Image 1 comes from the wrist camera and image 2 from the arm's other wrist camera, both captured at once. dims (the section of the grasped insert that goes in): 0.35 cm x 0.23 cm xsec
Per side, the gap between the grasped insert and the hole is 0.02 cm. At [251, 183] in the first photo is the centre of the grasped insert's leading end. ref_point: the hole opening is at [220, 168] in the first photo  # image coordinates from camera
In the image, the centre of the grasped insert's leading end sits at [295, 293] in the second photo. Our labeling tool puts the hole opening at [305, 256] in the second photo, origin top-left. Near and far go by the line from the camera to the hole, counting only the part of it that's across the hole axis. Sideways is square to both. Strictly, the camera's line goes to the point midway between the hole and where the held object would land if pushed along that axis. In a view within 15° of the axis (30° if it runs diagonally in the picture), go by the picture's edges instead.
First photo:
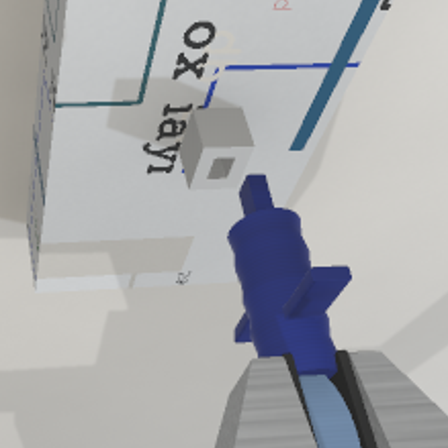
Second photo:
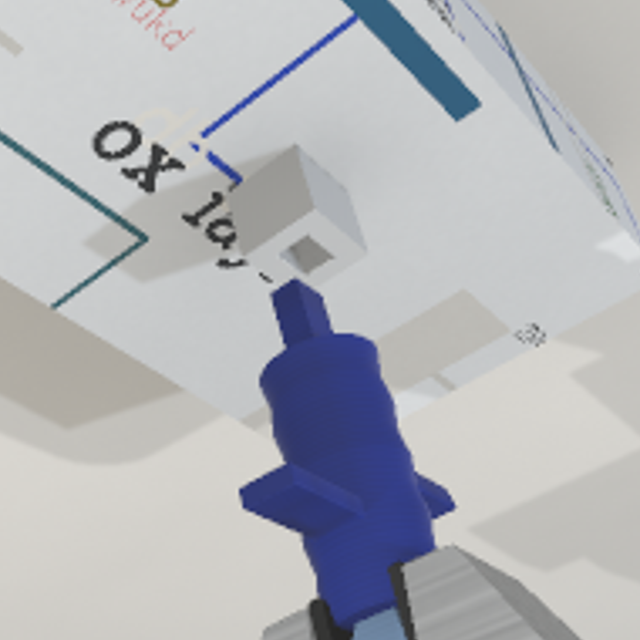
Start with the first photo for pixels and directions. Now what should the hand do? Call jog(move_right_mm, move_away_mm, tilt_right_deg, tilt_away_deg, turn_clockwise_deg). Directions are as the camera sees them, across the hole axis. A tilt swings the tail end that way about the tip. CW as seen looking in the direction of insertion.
jog(-3.1, 4.6, 2, -2, 1)
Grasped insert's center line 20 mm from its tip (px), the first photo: [288, 324]
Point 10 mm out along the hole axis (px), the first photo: [238, 227]
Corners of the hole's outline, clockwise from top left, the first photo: [214, 158], [235, 157], [226, 178], [206, 179]
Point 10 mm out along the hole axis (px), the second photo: [334, 352]
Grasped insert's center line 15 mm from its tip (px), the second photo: [345, 462]
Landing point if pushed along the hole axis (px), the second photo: [274, 220]
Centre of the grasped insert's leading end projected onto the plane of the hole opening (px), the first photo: [237, 139]

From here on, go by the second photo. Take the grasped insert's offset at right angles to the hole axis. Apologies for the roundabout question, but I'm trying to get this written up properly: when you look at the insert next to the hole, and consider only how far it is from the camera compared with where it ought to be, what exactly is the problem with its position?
It's too close to the camera

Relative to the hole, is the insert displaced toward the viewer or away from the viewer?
Toward the viewer

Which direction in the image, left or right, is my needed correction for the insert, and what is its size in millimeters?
Right, 1.5 mm

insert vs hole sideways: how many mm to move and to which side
1.5 mm, right
